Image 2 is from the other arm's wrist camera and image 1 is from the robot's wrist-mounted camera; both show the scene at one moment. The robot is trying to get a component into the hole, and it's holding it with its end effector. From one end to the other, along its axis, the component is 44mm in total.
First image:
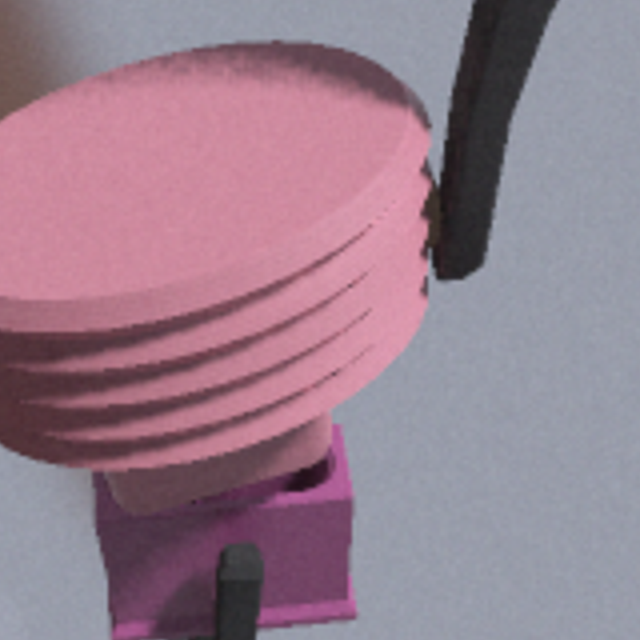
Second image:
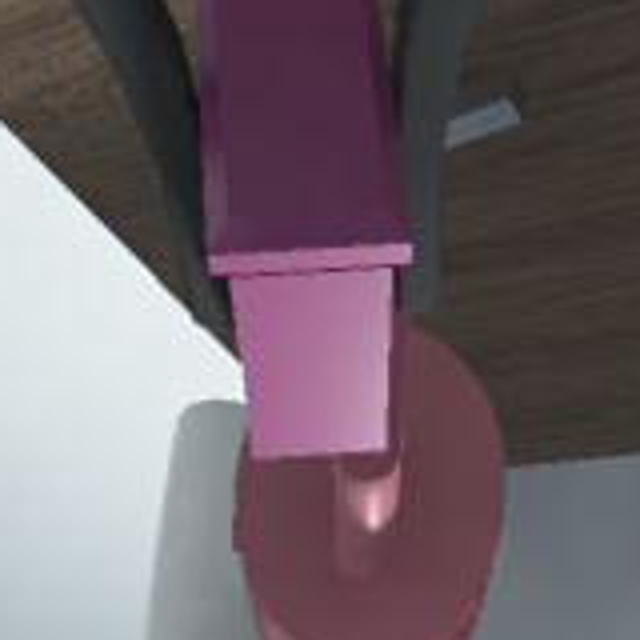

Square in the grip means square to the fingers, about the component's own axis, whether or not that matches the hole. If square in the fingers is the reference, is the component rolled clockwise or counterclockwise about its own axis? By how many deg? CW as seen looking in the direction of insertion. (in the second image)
9 degrees counterclockwise
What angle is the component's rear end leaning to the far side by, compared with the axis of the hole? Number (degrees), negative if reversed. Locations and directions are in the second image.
5
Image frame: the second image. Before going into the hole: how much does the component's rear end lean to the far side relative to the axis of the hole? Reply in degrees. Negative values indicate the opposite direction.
5
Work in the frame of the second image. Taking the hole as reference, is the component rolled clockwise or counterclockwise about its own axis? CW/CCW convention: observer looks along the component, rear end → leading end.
counterclockwise
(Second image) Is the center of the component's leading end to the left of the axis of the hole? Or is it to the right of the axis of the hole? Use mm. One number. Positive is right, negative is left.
7.6
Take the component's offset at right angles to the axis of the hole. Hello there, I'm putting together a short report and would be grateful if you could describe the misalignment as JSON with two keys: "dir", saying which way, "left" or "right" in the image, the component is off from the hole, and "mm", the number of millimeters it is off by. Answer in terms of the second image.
{"dir": "right", "mm": 7.6}
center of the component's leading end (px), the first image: (222, 469)
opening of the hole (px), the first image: (219, 471)
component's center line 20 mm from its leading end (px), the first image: (198, 353)
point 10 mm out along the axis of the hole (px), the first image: (215, 419)
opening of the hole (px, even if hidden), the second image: (307, 324)
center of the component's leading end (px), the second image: (373, 377)
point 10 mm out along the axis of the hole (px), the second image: (310, 388)
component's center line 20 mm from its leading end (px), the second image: (370, 472)
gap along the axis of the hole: 8.6 mm
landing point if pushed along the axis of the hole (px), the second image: (374, 322)
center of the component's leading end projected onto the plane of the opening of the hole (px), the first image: (226, 512)
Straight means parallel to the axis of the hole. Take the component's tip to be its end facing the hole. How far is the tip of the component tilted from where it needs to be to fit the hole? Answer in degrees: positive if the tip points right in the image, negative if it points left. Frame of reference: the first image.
+5°
